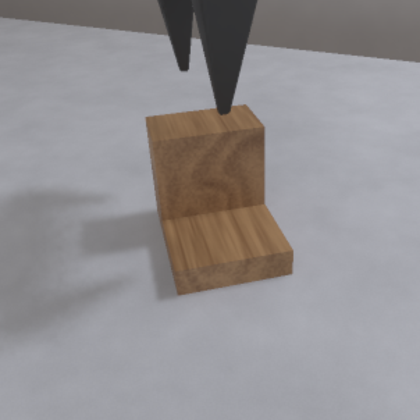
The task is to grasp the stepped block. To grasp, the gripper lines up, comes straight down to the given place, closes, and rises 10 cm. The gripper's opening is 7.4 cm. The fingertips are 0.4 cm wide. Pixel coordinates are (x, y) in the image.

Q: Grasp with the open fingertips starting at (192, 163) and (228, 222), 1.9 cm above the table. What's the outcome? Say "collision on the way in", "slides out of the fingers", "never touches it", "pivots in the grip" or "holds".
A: holds
